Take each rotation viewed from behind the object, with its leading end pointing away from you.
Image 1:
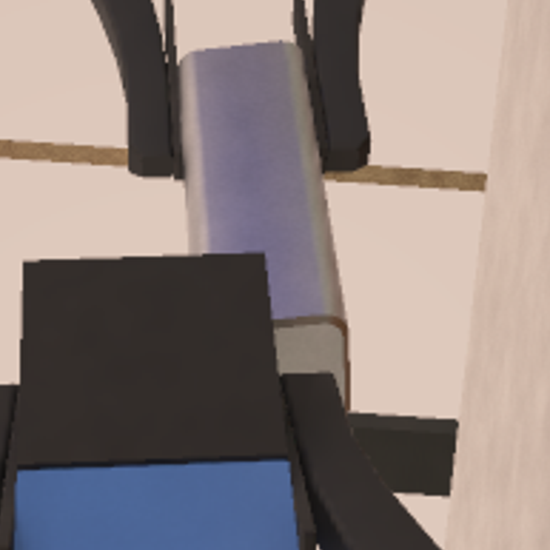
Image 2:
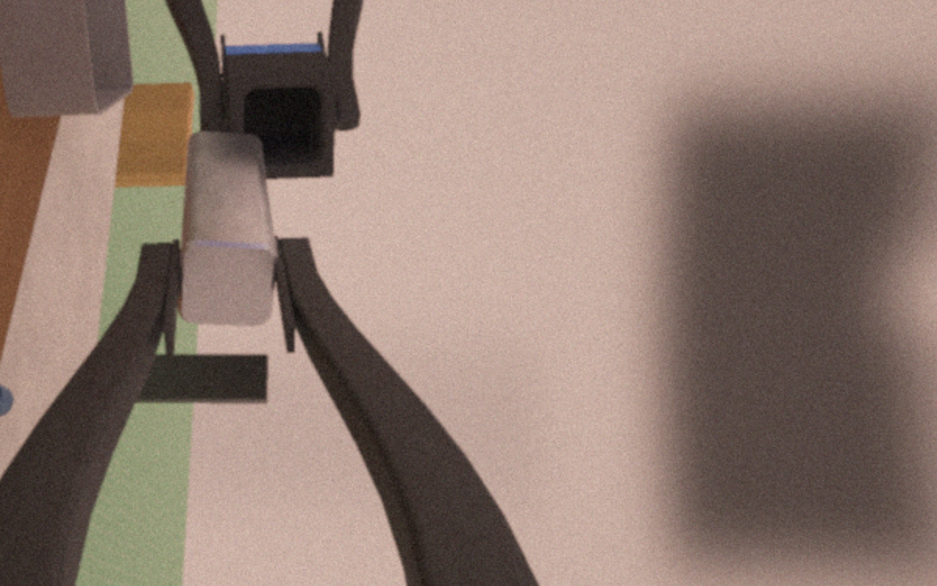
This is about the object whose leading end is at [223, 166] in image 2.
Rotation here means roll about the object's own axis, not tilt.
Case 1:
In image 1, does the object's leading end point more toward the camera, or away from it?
Toward
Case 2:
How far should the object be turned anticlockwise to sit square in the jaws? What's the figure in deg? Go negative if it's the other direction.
+5.6
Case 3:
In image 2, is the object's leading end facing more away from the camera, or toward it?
Away
